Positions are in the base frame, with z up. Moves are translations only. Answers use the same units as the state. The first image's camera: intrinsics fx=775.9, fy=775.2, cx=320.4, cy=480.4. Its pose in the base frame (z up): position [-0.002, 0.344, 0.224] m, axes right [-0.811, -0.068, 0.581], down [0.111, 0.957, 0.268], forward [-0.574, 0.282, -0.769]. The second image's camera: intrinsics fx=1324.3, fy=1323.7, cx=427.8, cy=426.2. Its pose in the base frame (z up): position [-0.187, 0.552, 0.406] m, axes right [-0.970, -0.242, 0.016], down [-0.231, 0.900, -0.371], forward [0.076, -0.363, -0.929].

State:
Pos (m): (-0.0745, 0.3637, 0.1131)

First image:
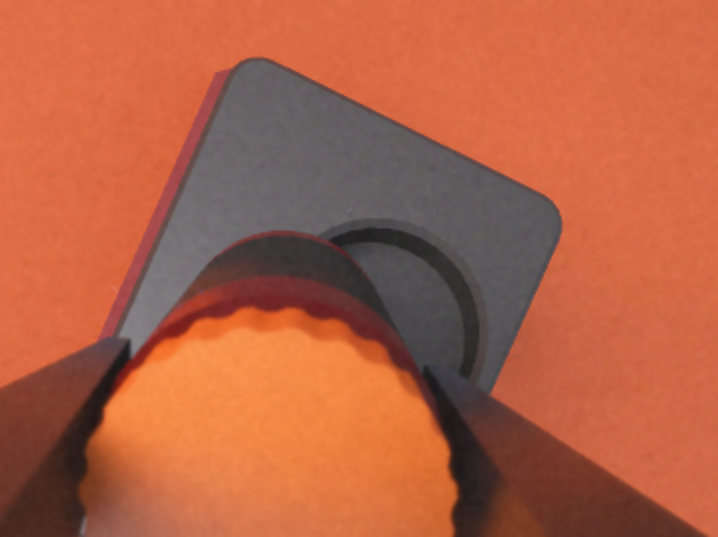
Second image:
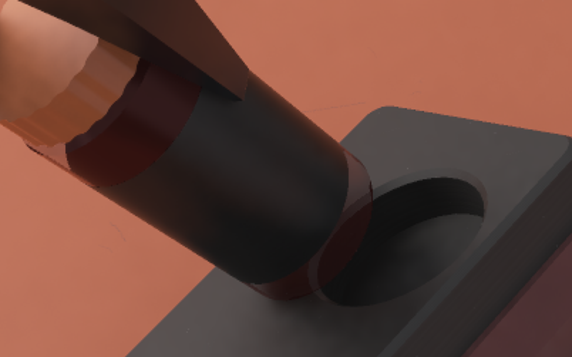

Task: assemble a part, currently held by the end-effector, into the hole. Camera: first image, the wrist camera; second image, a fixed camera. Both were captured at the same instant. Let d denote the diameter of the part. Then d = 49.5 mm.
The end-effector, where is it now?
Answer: (-0.0745, 0.3637, 0.1131)

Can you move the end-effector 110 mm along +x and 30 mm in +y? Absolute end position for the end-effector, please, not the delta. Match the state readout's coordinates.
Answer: (0.0355, 0.3937, 0.1131)
